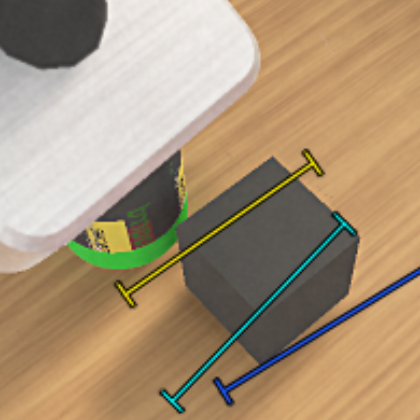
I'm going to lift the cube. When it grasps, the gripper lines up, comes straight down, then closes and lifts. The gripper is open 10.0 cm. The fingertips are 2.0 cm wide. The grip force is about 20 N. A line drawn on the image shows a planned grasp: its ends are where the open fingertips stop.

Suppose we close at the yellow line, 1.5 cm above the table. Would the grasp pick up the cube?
Yes
